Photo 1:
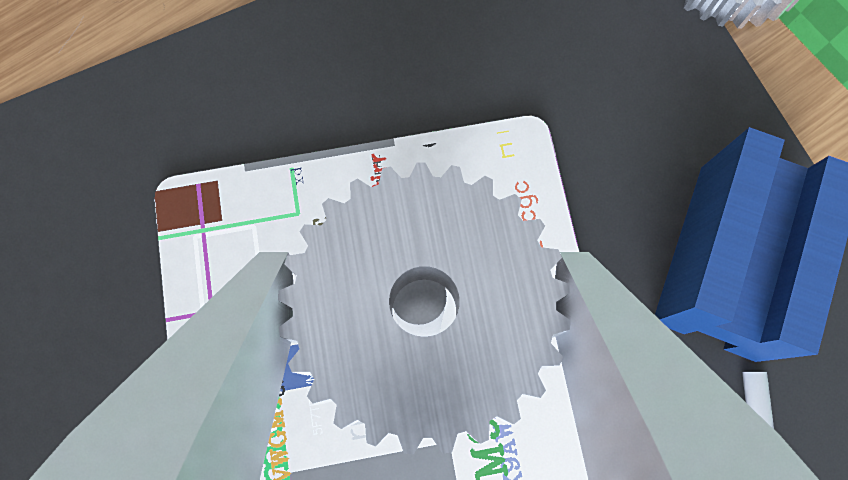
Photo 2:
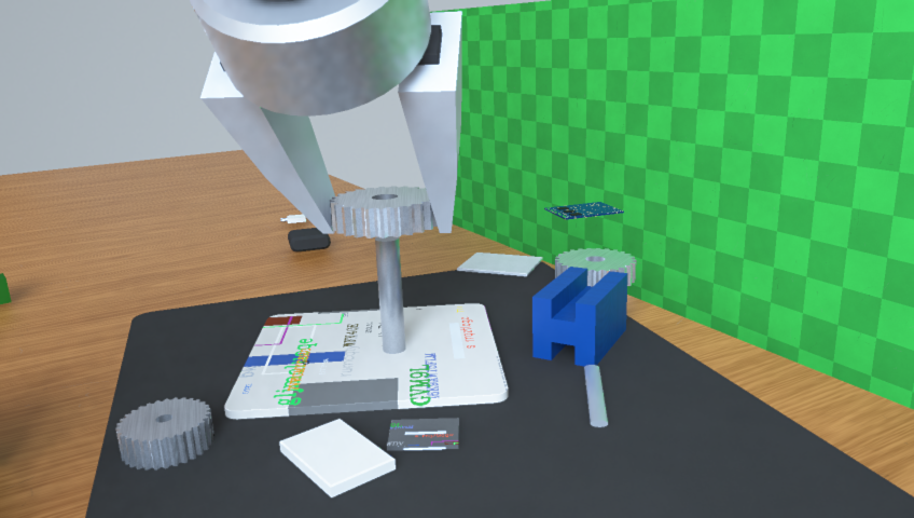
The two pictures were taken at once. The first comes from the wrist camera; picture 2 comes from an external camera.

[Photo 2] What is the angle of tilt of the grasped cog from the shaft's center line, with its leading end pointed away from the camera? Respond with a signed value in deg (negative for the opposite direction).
0.0
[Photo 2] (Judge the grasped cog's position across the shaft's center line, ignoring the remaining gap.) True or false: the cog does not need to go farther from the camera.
False
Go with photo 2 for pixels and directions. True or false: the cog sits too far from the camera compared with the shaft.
False
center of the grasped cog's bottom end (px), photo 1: [424, 311]
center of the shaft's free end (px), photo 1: [418, 296]
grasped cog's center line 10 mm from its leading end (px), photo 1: [424, 304]
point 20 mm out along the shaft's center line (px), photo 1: [417, 281]
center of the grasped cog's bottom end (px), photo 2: [386, 224]
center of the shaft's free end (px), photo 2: [386, 238]
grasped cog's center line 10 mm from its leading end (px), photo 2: [385, 205]
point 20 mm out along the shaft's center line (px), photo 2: [384, 202]
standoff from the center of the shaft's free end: 9.2 mm
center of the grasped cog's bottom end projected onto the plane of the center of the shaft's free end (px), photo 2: [387, 240]
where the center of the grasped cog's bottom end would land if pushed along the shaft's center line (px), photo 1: [424, 316]
